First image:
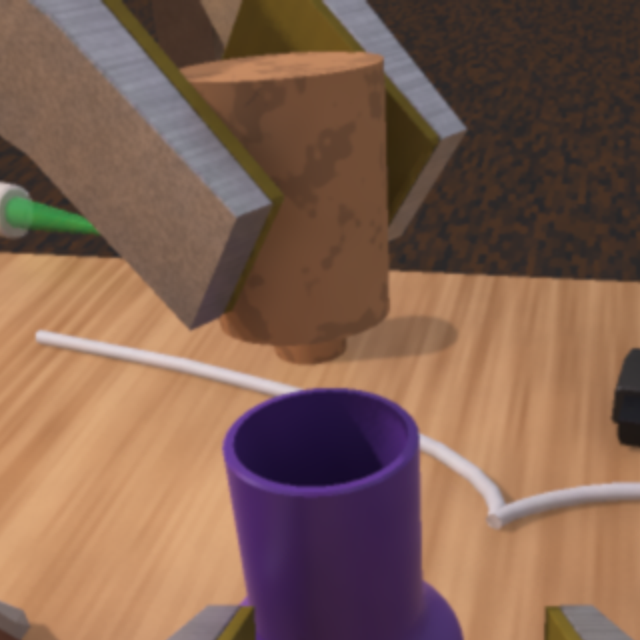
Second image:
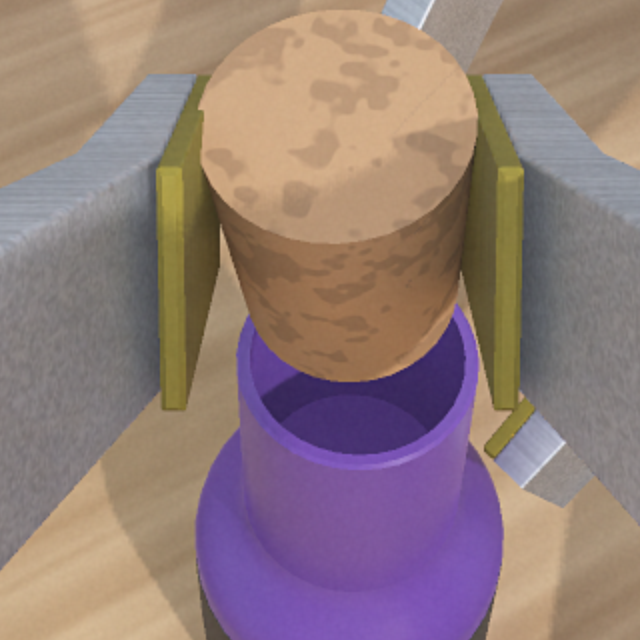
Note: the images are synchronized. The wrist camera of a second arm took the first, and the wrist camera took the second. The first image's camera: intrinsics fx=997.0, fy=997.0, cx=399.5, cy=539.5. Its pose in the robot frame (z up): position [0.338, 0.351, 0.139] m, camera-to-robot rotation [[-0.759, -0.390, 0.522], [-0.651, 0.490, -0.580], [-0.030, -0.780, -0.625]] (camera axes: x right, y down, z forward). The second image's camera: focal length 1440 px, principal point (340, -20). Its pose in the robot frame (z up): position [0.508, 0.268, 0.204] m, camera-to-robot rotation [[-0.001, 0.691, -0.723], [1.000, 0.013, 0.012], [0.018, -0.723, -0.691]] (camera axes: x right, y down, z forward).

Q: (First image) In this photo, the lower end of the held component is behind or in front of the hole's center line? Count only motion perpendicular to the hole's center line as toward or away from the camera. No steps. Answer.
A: Behind
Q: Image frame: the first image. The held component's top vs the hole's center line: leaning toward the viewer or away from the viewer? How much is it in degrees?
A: Away, 7°
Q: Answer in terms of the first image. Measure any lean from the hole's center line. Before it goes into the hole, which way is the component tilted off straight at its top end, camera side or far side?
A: Far side
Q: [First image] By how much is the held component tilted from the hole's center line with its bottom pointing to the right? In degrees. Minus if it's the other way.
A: +1
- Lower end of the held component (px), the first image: (305, 314)
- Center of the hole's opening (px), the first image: (321, 436)
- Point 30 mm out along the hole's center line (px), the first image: (300, 218)
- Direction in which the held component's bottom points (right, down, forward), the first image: [0.06, 0.85, 0.52]
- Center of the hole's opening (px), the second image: (357, 354)
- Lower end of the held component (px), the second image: (351, 281)
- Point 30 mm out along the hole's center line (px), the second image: (366, 183)
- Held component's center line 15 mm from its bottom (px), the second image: (344, 203)
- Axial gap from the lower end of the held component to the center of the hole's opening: 17 mm
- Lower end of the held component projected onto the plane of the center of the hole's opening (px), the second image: (347, 370)
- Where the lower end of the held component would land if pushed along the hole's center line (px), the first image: (316, 427)
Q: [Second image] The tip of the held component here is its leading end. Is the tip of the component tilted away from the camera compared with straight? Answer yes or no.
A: yes
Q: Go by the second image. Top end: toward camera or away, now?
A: toward
